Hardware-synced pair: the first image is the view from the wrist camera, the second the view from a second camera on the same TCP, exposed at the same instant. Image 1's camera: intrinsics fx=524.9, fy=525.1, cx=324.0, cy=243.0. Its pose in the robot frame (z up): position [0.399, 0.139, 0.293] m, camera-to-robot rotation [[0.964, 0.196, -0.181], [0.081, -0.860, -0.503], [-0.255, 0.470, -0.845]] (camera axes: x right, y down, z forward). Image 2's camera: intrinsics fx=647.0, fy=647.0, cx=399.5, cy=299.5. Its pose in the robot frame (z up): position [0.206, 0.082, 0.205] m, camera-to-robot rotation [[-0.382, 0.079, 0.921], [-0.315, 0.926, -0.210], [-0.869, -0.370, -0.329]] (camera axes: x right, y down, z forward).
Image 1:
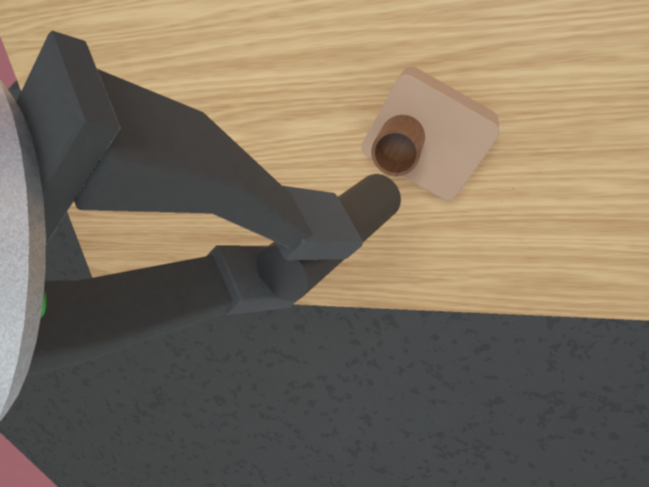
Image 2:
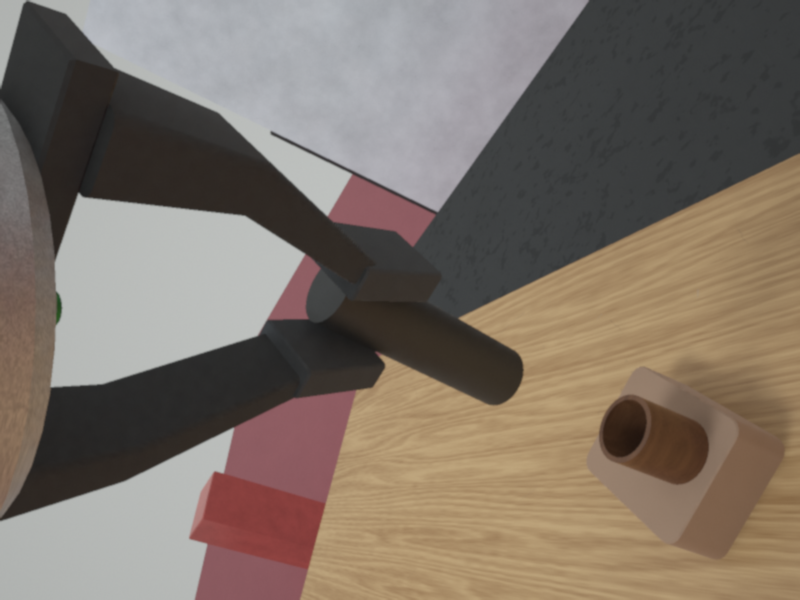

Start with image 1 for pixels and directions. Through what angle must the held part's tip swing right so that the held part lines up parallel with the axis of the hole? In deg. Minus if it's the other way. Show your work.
Tip at (379, 196)
50 mm back along its center line: (311, 250)
If it were straight, that would be at (352, 259)
The difference has a component of 41.9 px left
At about 3.15 px/mm, that's 41.9 / 3.15 = 13.3 mm
Its tail end leans asin(13.3 / 50) = 15° that way, so its tip points right
Answer: -15
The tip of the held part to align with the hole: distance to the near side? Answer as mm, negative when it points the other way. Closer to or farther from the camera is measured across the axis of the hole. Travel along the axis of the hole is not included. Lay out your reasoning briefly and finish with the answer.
Image 1: tip at (379, 196), hole at (395, 153)
Image 2: tip at (499, 376), hole at (623, 428)
Let g be the gap along the axis, d the offset away from image 1's camera, and s the offset to the right in image 1
s ≈ 0.9 mm
In image 1 it looks 17.7 mm out along the axis: 0.35 g + 0.94 d = 17.7
In image 2 it looks 38.5 mm out along the axis: 0.76 g - 0.05 d + 0.65 s = 38.5
Solving: g = 49.9 mm, d = 0.2 mm
Answer: 0.2
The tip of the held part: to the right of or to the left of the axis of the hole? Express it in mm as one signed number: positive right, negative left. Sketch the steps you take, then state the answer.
Tip at (379, 196), hole at (395, 153)
Gap along the axis ≈ 50.1 mm
Pushed straight in, it lands at (396, 154)
Its miss has a component of 1.9 px right
Scale that way ≈ 2.11 px/mm
Offset = 1.9 / 2.11 = 0.9 mm
Answer: 0.9
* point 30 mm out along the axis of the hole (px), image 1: (385, 176)
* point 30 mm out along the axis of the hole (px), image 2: (552, 399)
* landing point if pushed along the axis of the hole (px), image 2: (622, 426)
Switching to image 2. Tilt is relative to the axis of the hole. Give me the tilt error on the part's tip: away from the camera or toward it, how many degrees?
Away from the camera, 16°
